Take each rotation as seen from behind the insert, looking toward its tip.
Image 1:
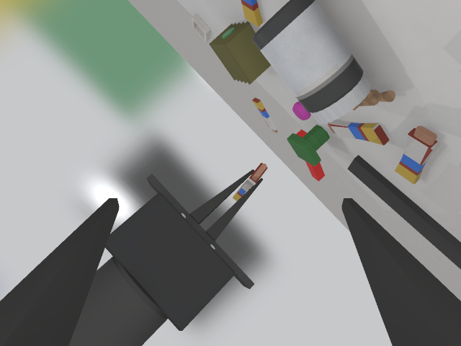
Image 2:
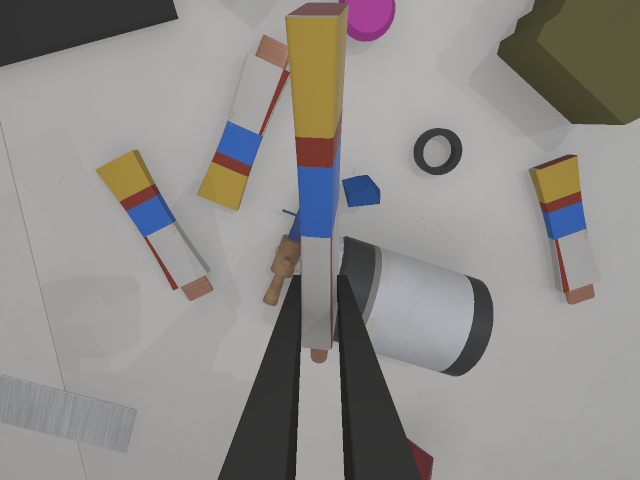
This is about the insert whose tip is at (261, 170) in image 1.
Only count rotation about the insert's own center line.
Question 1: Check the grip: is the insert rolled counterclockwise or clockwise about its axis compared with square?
clockwise
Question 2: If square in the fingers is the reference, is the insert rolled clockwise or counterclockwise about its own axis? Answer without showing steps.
clockwise
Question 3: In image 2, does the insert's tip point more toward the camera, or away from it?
away
